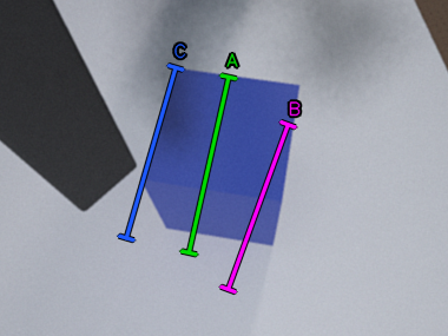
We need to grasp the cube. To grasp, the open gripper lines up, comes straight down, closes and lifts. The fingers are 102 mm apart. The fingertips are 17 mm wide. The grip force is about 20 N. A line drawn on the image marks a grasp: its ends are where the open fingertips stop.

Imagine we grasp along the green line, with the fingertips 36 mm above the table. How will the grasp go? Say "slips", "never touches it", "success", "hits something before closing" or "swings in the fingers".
success
